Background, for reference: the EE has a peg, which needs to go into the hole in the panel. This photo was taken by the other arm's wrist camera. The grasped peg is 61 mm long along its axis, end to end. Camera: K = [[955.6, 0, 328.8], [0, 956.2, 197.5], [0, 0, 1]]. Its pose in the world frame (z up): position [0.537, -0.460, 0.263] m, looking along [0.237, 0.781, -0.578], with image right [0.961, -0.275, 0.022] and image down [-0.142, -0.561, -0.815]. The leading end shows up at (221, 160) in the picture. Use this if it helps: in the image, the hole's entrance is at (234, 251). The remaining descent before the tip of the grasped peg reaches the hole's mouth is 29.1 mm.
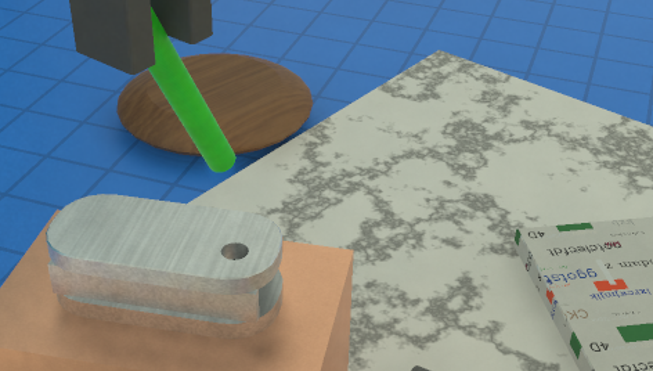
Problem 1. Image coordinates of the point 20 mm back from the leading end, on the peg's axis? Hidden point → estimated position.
(196, 117)

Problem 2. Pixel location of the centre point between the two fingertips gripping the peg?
(145, 42)

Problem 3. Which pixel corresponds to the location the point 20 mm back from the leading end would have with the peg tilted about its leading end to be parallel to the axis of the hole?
(218, 93)

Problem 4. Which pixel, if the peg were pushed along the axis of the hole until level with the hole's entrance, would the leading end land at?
(226, 247)

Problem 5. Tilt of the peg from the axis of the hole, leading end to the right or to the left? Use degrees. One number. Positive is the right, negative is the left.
+17

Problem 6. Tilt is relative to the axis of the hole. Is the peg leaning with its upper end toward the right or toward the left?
Its upper end is leaning toward the left.

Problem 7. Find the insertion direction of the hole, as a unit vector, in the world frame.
[0.00, 0.00, -1.00]

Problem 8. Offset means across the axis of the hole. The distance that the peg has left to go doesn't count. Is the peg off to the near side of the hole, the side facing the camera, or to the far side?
far

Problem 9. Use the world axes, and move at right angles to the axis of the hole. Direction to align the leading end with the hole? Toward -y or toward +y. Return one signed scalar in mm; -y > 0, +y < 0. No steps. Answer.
+2.3

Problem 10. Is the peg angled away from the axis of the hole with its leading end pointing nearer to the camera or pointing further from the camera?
further

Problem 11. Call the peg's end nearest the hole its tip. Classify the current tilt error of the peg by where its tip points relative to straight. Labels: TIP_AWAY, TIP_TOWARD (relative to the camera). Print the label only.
TIP_AWAY

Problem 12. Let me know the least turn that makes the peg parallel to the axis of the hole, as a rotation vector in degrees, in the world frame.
[-19, 20, 0]
